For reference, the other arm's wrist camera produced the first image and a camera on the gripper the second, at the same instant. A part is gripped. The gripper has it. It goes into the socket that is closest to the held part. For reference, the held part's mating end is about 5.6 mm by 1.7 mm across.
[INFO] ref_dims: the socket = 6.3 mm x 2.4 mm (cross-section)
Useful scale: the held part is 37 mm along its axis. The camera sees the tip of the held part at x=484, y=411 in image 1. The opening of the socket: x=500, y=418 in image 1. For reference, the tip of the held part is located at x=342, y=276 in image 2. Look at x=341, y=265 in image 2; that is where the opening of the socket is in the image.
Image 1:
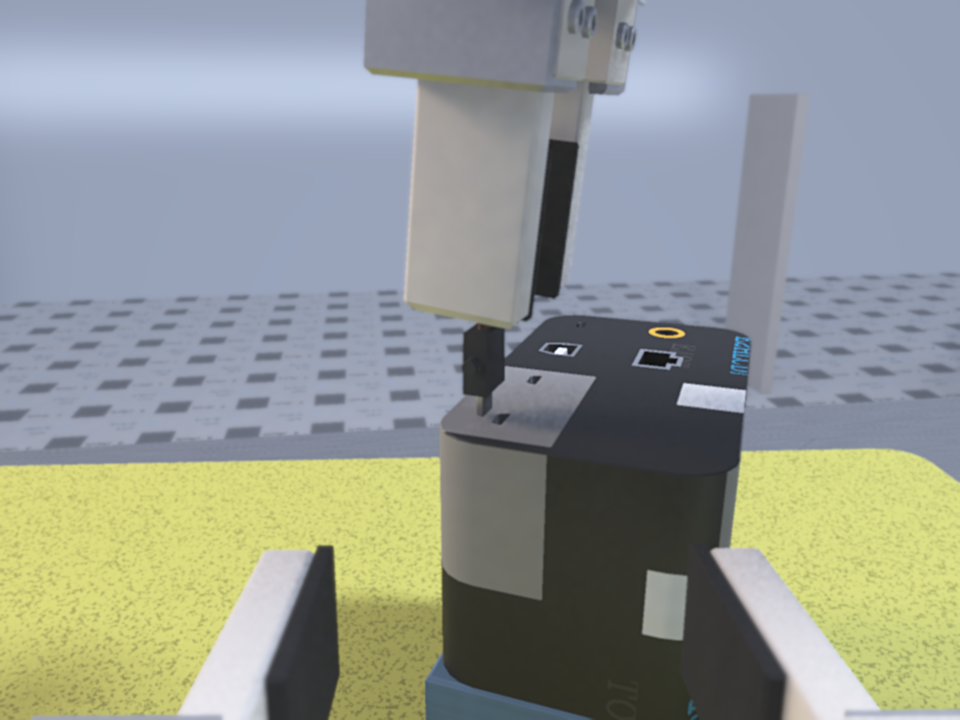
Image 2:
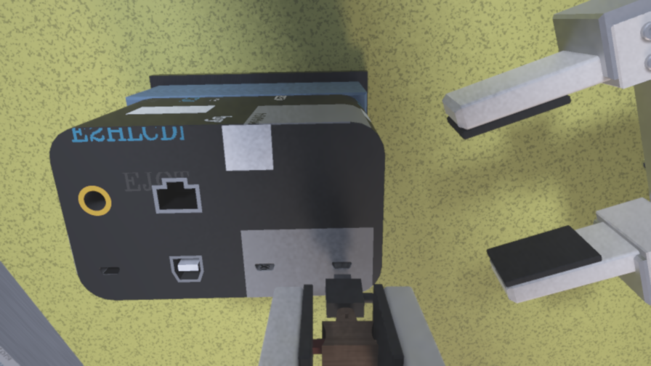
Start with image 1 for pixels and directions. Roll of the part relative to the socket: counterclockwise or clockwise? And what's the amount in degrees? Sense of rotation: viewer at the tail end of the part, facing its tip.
Clockwise, 1°

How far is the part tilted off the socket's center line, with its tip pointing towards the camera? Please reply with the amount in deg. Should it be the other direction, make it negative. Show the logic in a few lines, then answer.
If it were straight, the part would be seen about 68° from end-on
It's seen about 68° from end-on
Its tail end leans 68 - 68 = 0°
Answer: 0

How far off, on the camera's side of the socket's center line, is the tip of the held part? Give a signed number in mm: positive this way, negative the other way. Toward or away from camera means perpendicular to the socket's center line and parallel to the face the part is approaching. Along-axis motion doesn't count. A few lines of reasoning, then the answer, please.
Image 1: tip at x=484, y=411, socket at x=500, y=418
Image 2: tip at x=342, y=276, socket at x=341, y=265
Let g be the gap along the axis, d the offset away from image 1's camera, and s the offset to the right in image 1
s ≈ -3.3 mm
In image 1 it looks 1.3 mm out along the axis: 0.92 g + 0.39 d = 1.3
In image 2 it looks -0.2 mm across the axis (right is positive): -0.97 d - 0.24 s = -0.2
Solving: g = 1.0 mm, d = 1.0 mm
Answer: -1.0
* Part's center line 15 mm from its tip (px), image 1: x=484, y=342
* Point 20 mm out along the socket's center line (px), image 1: x=501, y=324
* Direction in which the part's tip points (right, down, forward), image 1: [0.00, 0.95, 0.32]
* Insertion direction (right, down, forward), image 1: [0.00, 0.95, 0.32]
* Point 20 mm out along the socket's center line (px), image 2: x=345, y=302
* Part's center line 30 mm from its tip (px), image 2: x=348, y=338
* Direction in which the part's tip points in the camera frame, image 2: [-0.01, -0.33, 0.94]
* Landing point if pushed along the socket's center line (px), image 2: x=342, y=274
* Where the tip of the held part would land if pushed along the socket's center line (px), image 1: x=484, y=416
